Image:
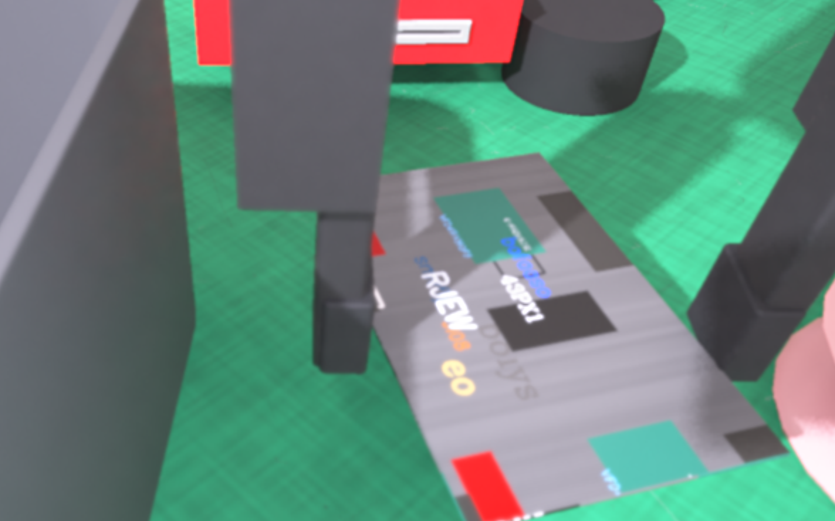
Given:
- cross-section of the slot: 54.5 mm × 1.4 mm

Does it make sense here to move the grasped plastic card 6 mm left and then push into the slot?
No. Tilt the grasped plastic card's tail end 11° left and 4° toward the camera, pivoting on its tip. Then make that move, and slide it straight in.
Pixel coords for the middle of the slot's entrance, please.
[363, 34]
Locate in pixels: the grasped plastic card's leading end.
[426, 169]
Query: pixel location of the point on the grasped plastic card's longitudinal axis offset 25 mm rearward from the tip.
[472, 240]
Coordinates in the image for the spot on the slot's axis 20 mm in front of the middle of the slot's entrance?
[372, 70]
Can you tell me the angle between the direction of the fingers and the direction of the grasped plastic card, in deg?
87
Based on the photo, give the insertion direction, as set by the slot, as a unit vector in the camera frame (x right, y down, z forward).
[-0.06, -0.73, 0.68]
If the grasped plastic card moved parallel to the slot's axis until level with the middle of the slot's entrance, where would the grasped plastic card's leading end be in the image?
[384, 28]
